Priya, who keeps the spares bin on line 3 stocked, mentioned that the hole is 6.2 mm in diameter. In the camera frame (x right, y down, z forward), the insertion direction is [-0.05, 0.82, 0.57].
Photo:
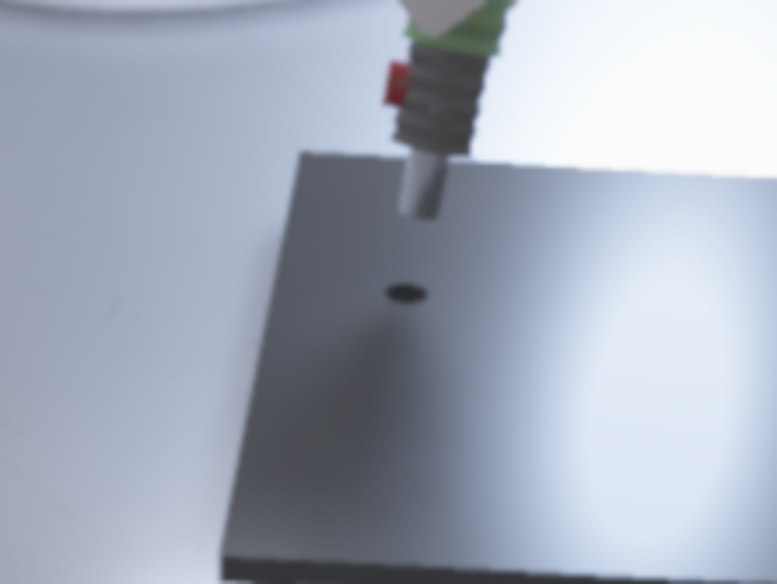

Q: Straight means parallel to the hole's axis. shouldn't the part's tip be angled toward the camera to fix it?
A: no
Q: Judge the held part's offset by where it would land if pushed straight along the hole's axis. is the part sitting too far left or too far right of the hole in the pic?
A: too far right
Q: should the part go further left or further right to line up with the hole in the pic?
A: further left
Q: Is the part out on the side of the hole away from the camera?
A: Yes
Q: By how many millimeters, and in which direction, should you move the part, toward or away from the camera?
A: 6 mm toward the camera
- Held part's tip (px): (417, 214)
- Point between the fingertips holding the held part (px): (478, 20)
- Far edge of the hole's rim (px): (406, 283)
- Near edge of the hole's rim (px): (405, 303)
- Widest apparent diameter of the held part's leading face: 41 px
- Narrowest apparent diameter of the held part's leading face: 8 px
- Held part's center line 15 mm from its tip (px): (439, 108)
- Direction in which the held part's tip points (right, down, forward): [-0.20, 0.91, 0.36]
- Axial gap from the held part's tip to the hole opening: 9 mm
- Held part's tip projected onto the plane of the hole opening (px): (414, 275)
